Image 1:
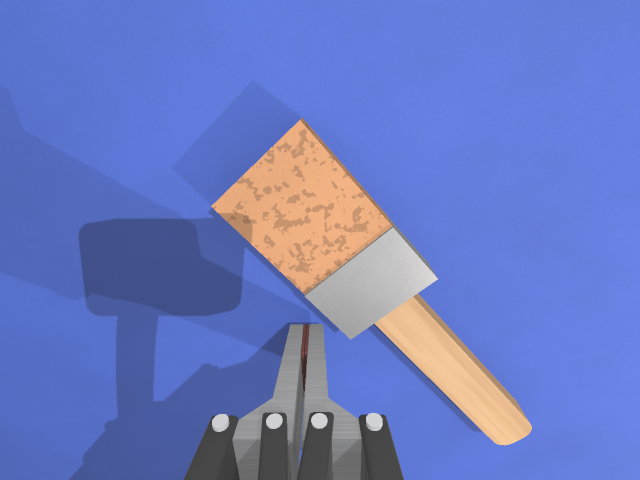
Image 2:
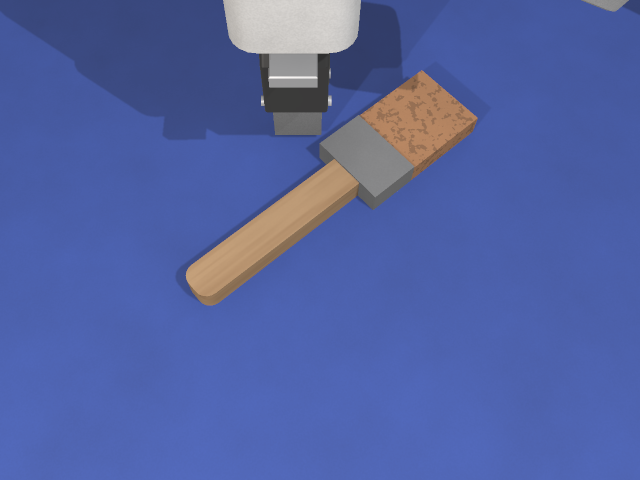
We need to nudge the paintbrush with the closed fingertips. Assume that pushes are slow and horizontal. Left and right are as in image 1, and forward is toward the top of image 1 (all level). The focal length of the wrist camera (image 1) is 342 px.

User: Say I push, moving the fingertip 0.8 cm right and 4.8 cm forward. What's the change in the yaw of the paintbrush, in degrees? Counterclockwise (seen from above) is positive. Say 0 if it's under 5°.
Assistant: -18
